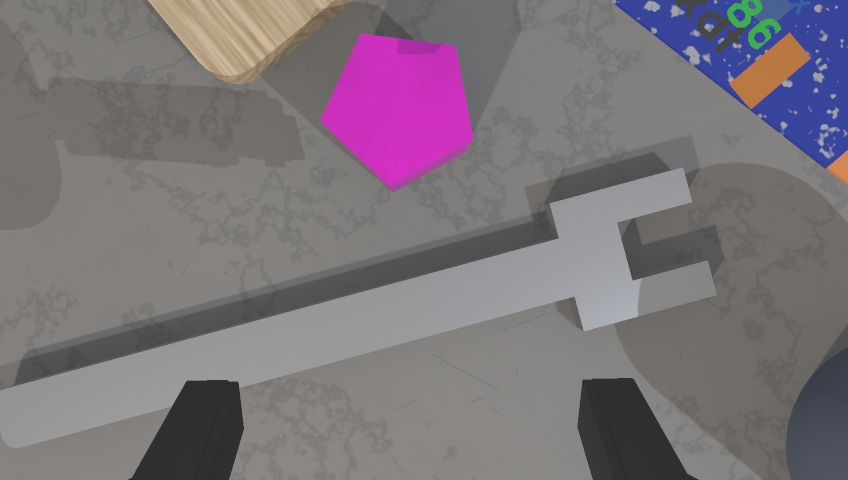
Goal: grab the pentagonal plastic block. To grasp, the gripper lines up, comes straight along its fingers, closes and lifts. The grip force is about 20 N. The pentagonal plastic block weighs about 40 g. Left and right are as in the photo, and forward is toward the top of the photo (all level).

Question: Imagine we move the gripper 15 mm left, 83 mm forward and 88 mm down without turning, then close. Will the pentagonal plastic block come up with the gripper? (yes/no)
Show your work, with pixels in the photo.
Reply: Open fingertips: (255, 51) and (465, 52)
Their height above the table: 26 mm
Way in: clear.
The fingers overlap it by 14 mm from their tips.
Width at the pads: 32 mm
Once gripped, the pads press on it about 20° from head-on.
Weight: about 40 g
Center of mass: (400, 114)
The pads can hold that.
Answer: yes

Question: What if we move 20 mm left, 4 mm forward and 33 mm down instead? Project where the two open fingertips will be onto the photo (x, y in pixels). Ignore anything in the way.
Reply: (180, 355) and (456, 353)

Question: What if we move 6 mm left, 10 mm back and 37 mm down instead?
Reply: (251, 414) and (519, 413)

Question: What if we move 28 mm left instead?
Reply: (84, 405) and (424, 403)

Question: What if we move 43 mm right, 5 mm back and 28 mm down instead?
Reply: (467, 398) and (746, 396)

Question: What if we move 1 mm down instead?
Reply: (242, 405) and (578, 403)

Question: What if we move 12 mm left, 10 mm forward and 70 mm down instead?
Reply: (251, 309) and (478, 308)

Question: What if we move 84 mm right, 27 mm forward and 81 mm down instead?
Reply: (598, 246) and (811, 246)

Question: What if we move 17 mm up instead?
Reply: (218, 428) and (602, 426)
